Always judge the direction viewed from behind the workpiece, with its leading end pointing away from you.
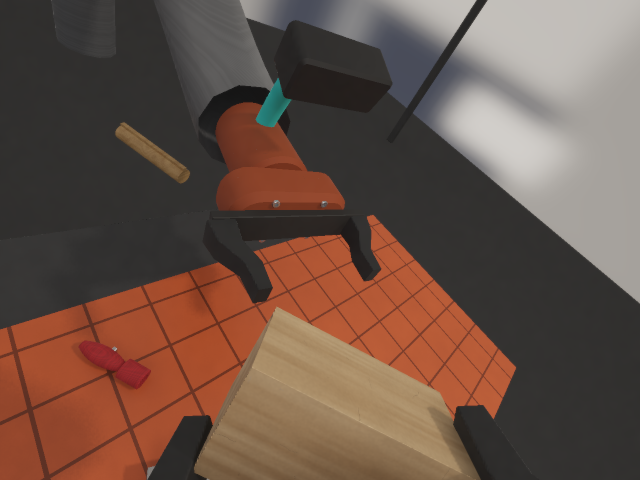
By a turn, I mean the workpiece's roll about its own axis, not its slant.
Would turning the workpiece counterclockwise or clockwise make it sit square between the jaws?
counterclockwise
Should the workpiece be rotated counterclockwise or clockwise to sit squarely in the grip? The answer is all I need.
counterclockwise
